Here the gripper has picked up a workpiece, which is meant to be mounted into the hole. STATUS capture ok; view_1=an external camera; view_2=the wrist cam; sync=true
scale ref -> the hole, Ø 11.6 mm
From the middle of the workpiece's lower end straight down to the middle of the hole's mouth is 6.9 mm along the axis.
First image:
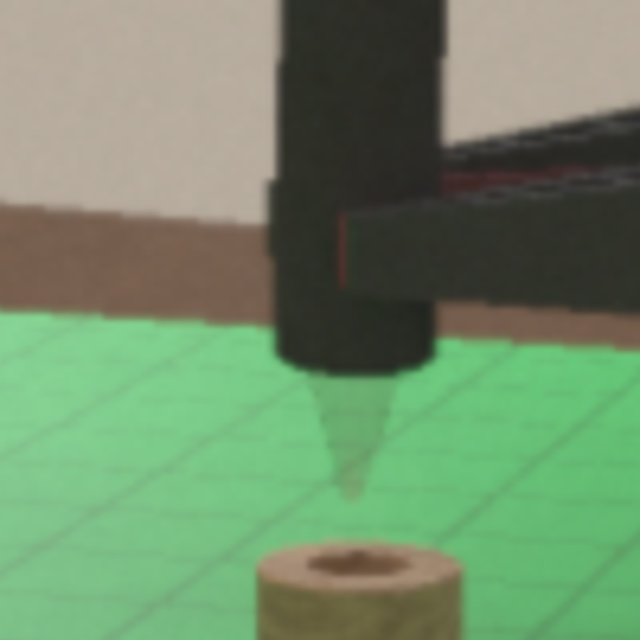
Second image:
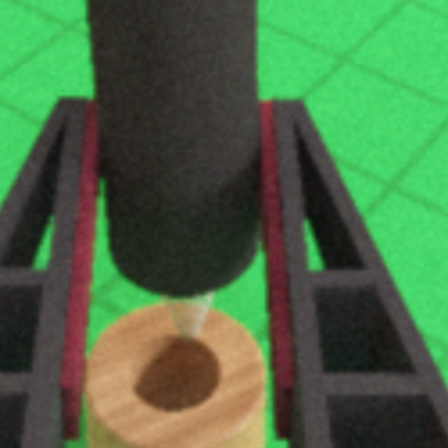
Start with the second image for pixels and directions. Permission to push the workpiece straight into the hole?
No. Swing the workpiece's rear end 2 degrees right, pivoting on its lower end. Move the workpiece 1.8 mm left. Then push it straight in.
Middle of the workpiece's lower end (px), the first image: (351, 498)
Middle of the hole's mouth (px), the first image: (359, 564)
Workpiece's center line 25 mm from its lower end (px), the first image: (356, 270)
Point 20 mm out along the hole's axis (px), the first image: (360, 381)
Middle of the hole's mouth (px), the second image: (174, 372)
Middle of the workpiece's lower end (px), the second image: (189, 332)
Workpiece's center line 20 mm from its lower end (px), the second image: (182, 213)
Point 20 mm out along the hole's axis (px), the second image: (173, 257)
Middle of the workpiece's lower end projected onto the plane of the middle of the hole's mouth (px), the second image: (189, 370)
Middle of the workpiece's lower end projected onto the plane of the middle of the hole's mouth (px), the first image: (351, 560)

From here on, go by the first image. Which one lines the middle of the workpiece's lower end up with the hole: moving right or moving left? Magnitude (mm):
0.9 mm right

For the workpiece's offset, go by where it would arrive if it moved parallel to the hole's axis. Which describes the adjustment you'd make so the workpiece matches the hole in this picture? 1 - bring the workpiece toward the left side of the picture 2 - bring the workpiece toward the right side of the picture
2
